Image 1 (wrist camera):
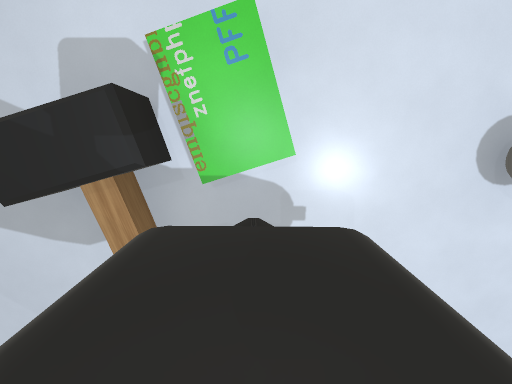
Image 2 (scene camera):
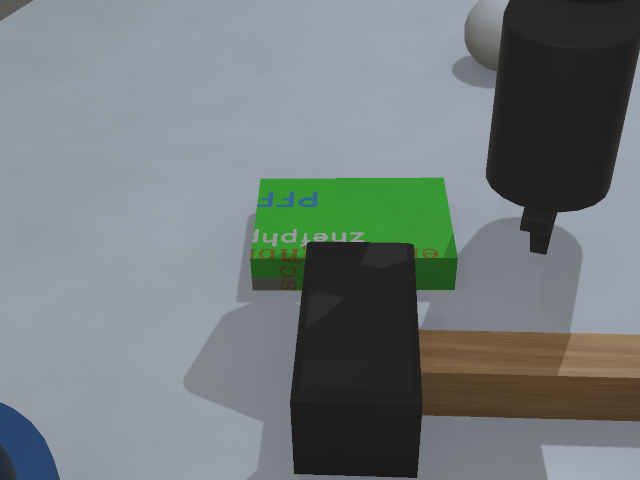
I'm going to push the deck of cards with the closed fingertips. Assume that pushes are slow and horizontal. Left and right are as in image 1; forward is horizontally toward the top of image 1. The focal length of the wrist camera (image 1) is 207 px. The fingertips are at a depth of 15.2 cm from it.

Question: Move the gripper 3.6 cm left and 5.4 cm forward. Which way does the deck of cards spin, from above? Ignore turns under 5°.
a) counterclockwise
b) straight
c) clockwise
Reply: c
